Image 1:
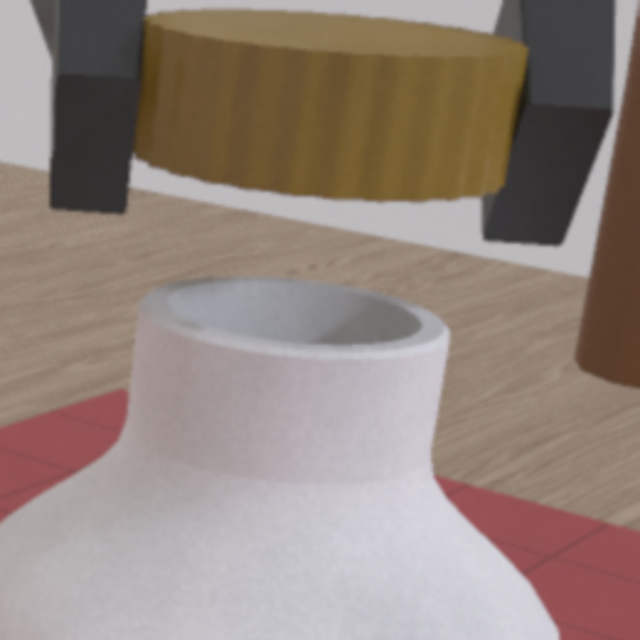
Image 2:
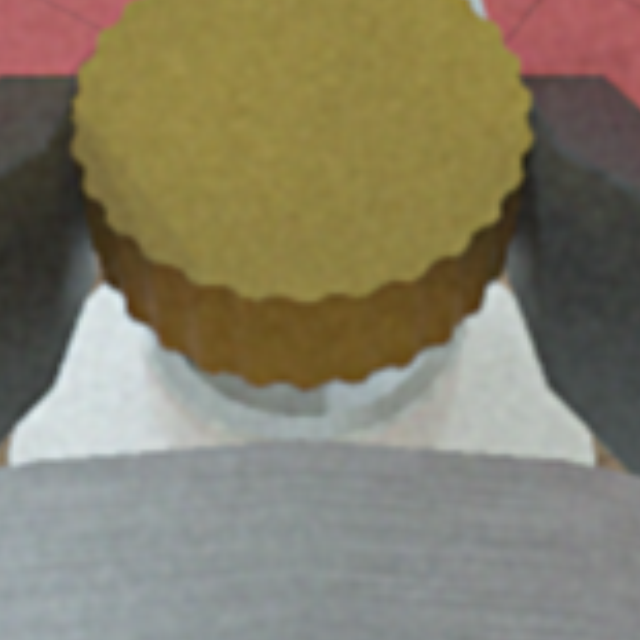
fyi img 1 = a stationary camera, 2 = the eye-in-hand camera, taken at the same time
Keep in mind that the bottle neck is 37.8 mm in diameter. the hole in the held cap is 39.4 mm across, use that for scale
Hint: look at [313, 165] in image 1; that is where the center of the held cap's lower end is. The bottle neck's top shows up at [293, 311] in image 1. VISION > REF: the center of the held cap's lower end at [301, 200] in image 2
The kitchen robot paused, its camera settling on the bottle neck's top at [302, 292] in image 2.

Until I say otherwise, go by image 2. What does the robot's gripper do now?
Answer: It's lined up and straight, so slide it straight on.
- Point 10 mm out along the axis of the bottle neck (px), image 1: [304, 231]
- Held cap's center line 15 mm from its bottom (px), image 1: [331, 36]
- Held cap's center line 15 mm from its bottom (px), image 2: [301, 108]
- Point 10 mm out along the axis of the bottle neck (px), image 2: [302, 242]
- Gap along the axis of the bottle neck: 18 mm
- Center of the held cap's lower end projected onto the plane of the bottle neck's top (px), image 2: [301, 294]
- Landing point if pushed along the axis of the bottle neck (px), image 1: [293, 310]
